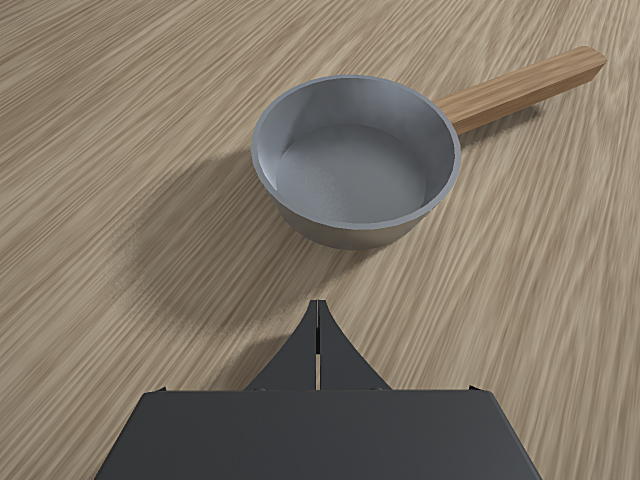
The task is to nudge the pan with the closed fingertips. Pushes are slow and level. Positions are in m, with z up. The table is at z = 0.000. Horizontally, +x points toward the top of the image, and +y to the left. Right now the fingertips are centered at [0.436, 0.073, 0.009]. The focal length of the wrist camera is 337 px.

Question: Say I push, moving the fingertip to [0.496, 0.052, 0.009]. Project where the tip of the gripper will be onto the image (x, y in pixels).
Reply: [354, 213]

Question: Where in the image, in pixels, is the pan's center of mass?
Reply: [372, 158]

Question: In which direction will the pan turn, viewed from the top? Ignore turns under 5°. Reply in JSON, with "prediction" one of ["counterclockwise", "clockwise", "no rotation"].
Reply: {"prediction": "no rotation"}

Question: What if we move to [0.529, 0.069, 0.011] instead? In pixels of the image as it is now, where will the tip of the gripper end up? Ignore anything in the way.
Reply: [324, 167]
